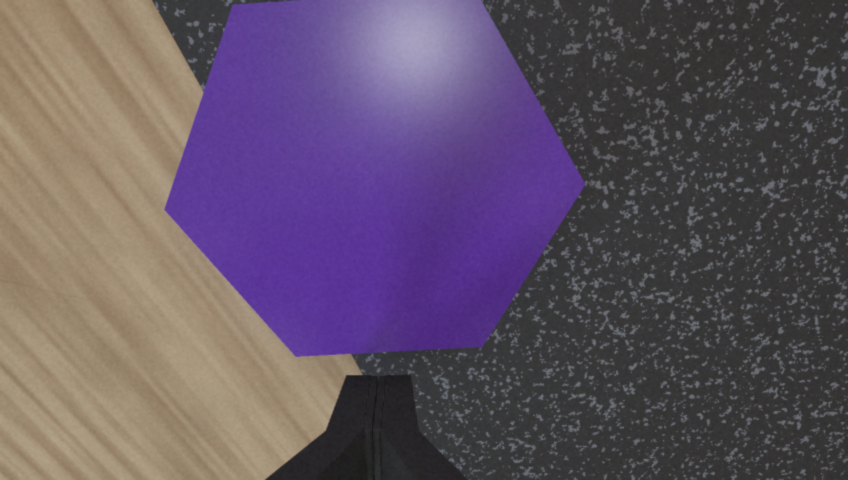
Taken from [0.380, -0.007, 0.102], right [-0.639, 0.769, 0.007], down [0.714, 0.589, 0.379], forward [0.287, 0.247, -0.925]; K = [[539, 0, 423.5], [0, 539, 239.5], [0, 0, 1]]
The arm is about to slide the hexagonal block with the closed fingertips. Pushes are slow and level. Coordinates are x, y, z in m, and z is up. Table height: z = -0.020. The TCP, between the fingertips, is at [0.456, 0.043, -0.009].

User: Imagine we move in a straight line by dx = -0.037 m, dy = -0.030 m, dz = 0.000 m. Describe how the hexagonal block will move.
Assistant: It slides along with almost no turn.

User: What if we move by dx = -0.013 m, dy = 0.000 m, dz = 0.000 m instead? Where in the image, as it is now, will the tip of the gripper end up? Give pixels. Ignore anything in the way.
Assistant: [412, 369]
